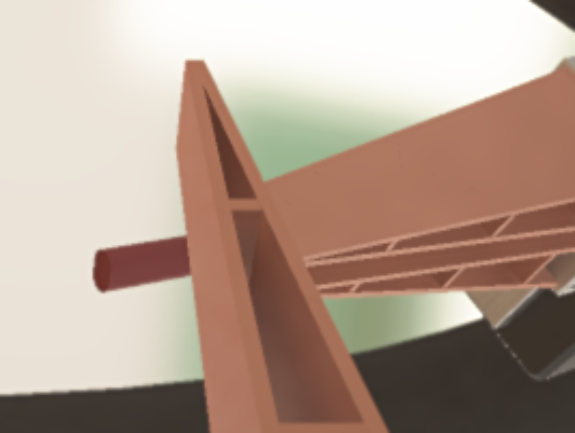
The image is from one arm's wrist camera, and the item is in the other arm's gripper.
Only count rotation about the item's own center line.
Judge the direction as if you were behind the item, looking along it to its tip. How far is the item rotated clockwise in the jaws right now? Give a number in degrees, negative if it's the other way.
+30
